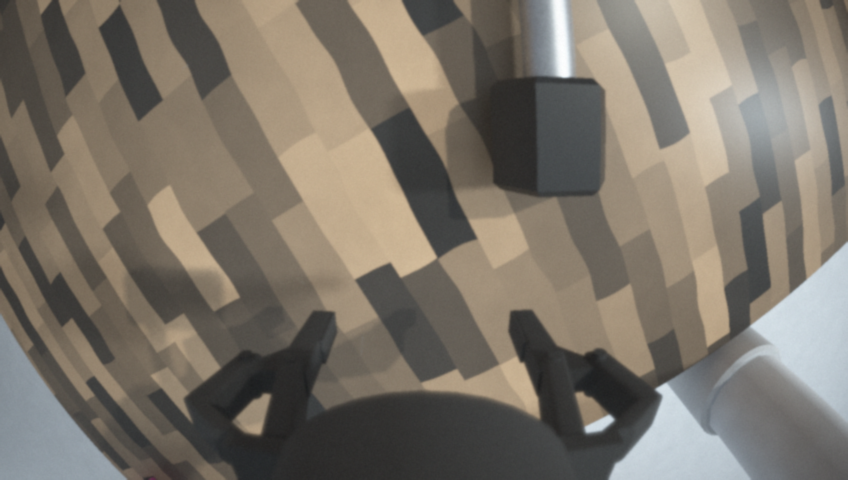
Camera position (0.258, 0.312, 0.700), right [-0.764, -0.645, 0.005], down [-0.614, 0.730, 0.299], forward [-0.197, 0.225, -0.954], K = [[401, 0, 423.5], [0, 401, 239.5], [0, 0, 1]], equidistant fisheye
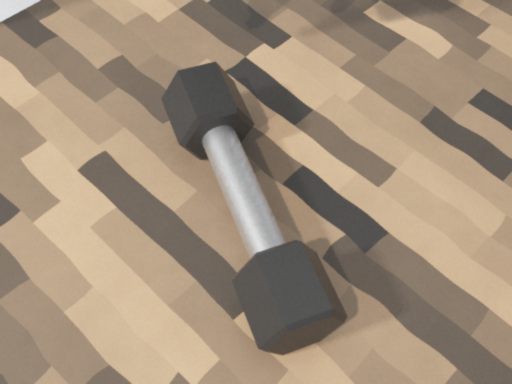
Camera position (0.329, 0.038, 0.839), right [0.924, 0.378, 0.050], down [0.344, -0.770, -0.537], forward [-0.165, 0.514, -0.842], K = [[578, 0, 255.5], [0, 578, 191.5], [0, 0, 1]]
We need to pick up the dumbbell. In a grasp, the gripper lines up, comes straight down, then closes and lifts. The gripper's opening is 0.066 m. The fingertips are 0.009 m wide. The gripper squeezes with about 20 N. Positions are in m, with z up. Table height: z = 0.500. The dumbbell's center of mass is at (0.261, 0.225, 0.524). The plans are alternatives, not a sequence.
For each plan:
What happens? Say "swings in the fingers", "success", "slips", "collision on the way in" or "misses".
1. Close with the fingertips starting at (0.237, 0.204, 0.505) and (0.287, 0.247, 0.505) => success
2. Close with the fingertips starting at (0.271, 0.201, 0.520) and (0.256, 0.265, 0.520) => collision on the way in
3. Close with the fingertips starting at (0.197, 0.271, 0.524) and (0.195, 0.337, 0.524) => collision on the way in
